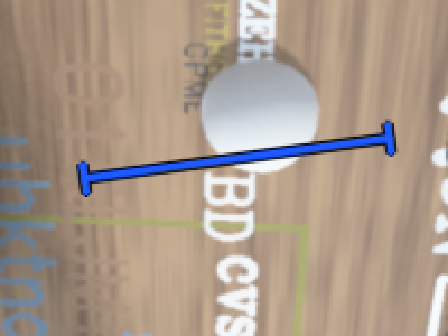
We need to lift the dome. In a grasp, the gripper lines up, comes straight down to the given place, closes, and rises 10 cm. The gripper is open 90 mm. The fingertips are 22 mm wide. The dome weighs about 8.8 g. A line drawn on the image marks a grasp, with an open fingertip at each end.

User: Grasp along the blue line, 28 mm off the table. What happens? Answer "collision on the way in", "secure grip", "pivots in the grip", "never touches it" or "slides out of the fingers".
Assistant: never touches it
